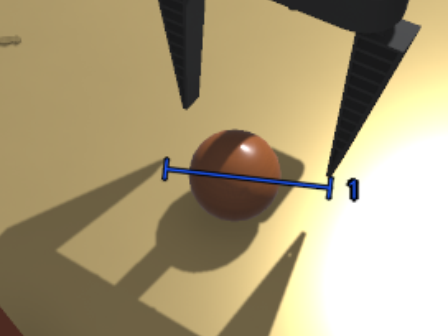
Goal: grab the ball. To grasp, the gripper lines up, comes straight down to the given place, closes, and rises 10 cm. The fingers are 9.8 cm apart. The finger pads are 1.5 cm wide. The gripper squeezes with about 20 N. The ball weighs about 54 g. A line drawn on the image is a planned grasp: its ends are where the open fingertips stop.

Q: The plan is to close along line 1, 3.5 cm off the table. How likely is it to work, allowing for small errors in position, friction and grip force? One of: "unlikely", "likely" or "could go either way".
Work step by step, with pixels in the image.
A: Open fingertips: [165, 169] and [329, 187]
Way in: clear.
The fingers overlap it by 2.1 cm from their tips.
Width at the pads: 5.2 cm
Once gripped, the pads press on it about 10° from head-on.
Weight: about 54 g
Center of mass: [234, 175], 0.7 cm horizontally from the middle of where it's gripped
The pads can hold that.
Answer: likely
